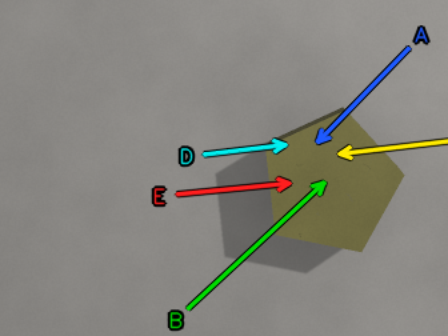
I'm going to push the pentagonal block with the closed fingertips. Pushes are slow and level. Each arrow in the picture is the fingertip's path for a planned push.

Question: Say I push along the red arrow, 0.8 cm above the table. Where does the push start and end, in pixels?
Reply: From [177, 194] to [289, 183]

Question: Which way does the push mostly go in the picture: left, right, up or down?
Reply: right

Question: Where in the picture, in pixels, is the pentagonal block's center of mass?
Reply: [329, 179]

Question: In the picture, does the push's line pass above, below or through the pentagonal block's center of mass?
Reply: Through it

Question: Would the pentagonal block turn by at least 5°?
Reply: No.
